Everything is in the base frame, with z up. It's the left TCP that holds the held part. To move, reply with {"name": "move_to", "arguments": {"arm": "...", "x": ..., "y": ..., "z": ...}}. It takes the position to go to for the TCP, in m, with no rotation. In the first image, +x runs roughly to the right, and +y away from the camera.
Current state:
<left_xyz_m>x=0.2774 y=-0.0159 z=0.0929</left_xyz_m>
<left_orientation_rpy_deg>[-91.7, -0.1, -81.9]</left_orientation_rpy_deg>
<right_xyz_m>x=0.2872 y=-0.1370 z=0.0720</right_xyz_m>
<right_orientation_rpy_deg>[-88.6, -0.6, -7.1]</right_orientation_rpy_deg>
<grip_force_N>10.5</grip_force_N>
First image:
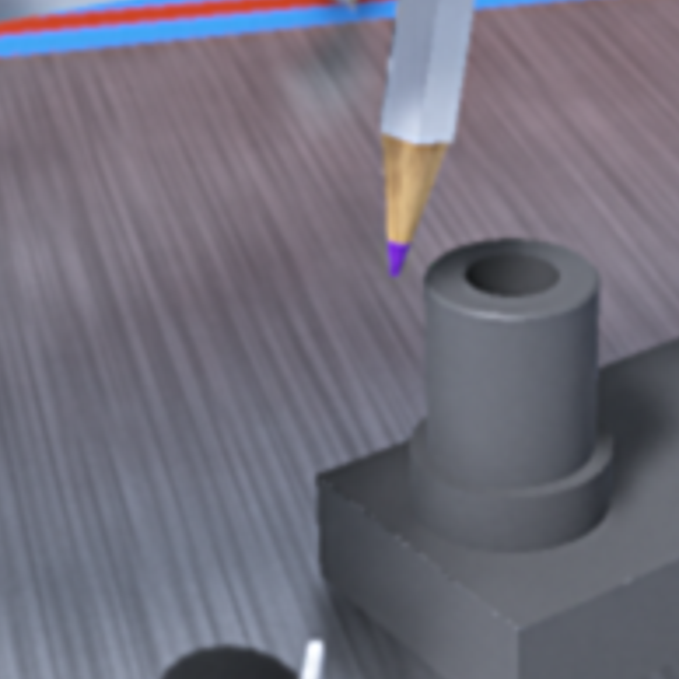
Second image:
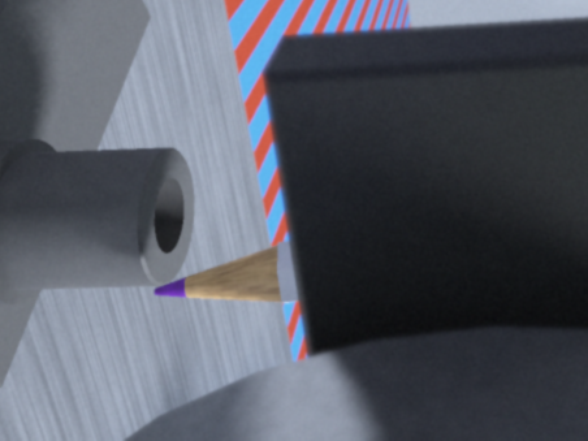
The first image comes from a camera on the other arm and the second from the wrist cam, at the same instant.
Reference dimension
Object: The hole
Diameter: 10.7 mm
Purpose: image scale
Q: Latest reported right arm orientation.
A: [-88.6, -0.6, -7.1]
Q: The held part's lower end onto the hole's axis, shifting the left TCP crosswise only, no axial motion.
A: {"name": "move_to", "arguments": {"arm": "left", "x": 0.2906, "y": -0.0115, "z": 0.0929}}
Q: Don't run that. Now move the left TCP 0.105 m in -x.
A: {"name": "move_to", "arguments": {"arm": "left", "x": 0.1724, "y": -0.0159, "z": 0.0929}}
